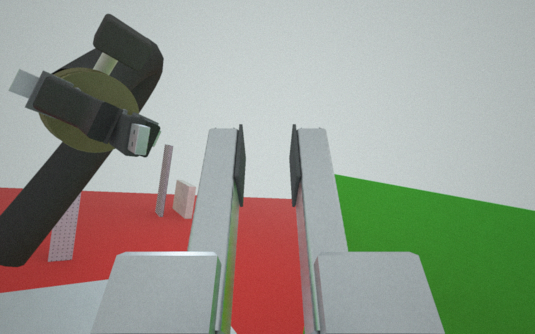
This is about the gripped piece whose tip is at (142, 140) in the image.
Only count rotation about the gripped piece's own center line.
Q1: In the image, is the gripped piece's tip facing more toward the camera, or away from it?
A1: toward
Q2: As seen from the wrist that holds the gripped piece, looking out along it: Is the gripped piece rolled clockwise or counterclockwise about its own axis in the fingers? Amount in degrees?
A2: 14.1° clockwise
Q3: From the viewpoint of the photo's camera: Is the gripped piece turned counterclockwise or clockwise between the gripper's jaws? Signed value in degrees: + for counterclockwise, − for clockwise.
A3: 14.1
